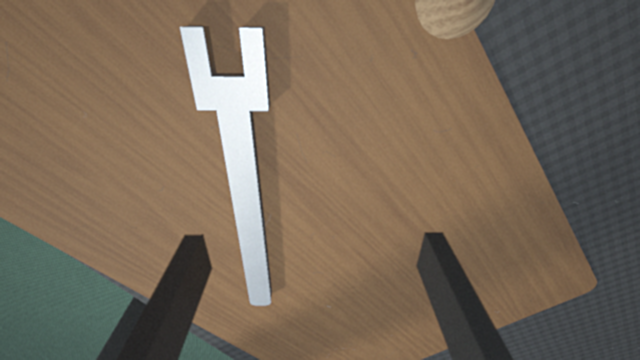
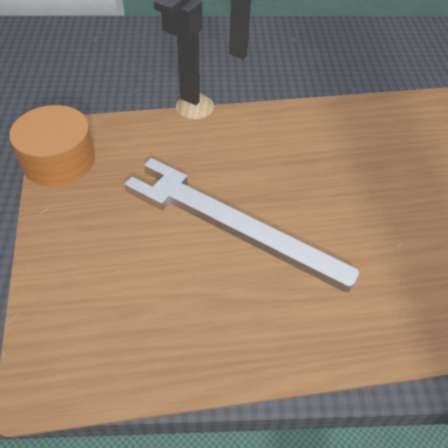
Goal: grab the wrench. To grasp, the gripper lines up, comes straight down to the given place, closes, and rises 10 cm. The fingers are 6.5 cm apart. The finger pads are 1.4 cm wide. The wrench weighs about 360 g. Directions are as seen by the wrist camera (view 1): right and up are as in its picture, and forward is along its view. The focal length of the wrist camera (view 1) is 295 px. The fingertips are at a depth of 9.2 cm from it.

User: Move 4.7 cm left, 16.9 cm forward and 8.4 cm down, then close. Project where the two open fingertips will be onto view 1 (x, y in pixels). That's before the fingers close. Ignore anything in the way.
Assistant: (227, 299) and (301, 298)

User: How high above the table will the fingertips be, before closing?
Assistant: 0.5 cm

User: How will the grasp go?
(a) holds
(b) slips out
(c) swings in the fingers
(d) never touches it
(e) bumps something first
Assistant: c

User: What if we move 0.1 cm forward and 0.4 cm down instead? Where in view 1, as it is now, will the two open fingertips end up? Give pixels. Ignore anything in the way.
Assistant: (211, 261) and (417, 259)

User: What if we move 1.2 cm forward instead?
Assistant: (220, 240) and (406, 239)
